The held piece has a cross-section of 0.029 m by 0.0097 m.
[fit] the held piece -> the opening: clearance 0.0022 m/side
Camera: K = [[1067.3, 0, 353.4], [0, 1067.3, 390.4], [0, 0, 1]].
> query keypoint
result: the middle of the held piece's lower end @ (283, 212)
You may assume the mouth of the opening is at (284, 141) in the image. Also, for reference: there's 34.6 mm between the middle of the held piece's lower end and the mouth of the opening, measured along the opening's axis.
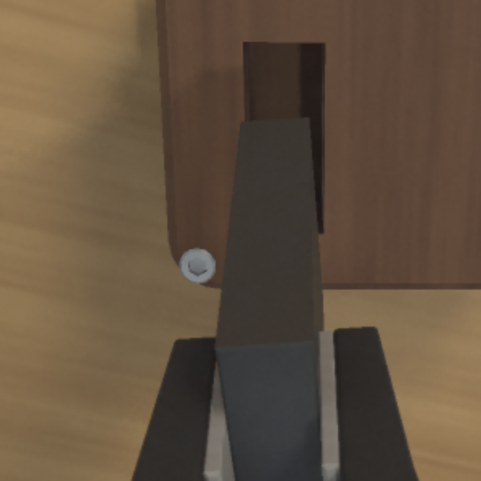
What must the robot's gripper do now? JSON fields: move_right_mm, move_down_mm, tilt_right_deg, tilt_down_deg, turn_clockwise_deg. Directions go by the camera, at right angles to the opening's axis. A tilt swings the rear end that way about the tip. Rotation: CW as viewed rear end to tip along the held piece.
{"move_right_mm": -0.1, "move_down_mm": -4.3, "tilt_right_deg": 0, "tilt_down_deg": -13, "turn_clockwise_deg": 4}
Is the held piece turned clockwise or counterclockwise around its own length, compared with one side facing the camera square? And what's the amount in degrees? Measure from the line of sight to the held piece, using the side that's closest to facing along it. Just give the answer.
counterclockwise, 6.3 deg
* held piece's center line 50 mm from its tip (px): (279, 416)
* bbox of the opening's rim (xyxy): [242, 41, 325, 234]
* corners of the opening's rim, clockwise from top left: (242, 41), (325, 42), (324, 234), (246, 234)
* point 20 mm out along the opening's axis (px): (283, 163)
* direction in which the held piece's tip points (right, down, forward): [-0.04, -0.59, 0.81]
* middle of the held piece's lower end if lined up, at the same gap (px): (282, 183)
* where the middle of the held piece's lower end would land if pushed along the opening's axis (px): (285, 166)
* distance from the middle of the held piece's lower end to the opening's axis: 0.43 cm
